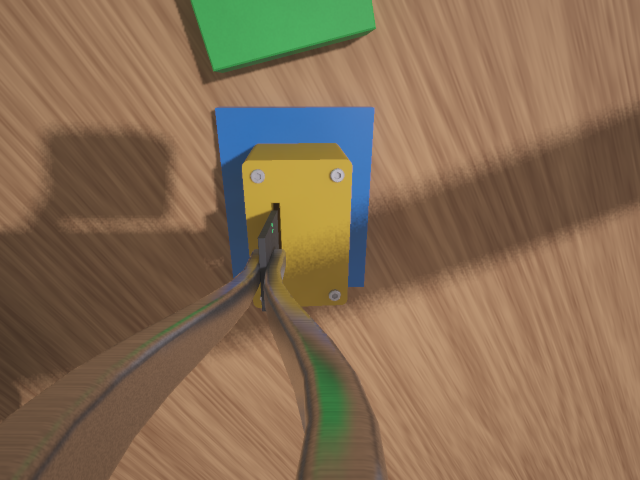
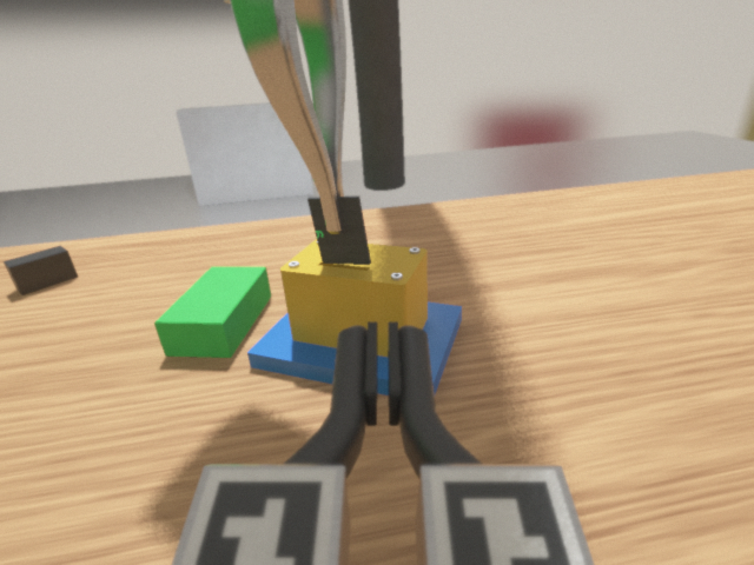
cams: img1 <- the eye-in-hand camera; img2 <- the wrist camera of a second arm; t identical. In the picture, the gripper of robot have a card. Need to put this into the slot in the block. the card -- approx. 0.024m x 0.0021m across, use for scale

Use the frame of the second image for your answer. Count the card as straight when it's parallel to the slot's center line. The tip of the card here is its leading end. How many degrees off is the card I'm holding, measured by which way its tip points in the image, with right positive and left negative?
5.6°
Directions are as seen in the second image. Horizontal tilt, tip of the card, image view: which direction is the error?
Right
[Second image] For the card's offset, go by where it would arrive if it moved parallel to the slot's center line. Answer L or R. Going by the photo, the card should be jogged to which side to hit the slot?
L
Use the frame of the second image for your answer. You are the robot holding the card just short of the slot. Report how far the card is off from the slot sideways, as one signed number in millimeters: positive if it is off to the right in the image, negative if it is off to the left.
+1.5 mm
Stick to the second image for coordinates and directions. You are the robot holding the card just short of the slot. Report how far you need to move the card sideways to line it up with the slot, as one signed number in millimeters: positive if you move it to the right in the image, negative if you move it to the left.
-1.5 mm
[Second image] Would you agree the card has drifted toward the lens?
Yes
